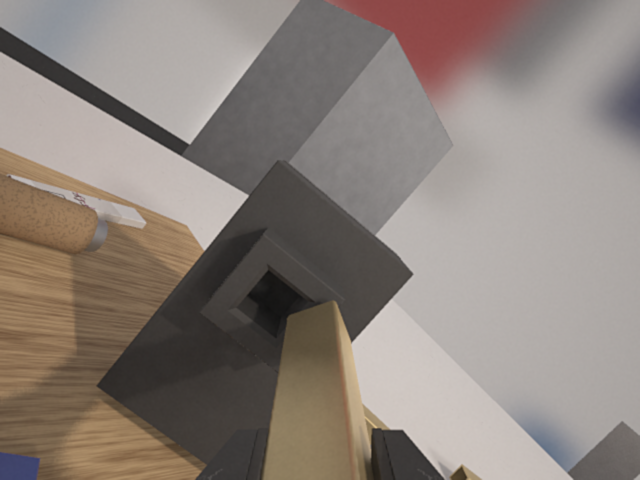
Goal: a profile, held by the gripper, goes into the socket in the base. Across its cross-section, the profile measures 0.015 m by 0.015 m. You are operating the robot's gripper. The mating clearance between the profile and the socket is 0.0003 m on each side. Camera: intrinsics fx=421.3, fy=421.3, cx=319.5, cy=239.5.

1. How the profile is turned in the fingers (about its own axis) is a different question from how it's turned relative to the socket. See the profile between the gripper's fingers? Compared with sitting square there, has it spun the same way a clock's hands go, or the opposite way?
It has spun the opposite way to a clock's hands, by 20°.

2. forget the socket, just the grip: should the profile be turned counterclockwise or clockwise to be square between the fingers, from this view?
clockwise

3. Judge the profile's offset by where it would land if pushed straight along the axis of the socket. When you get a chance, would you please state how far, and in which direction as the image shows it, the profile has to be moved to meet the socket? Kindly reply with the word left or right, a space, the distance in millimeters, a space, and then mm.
left 15.1 mm

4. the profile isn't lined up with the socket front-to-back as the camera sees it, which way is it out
back, away from the camera

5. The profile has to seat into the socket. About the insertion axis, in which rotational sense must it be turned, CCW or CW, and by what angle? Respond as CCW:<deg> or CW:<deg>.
CCW:30

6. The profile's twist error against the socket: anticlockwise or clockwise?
The twist error is clockwise.

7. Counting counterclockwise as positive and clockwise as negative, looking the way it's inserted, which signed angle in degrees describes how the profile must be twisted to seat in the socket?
30°
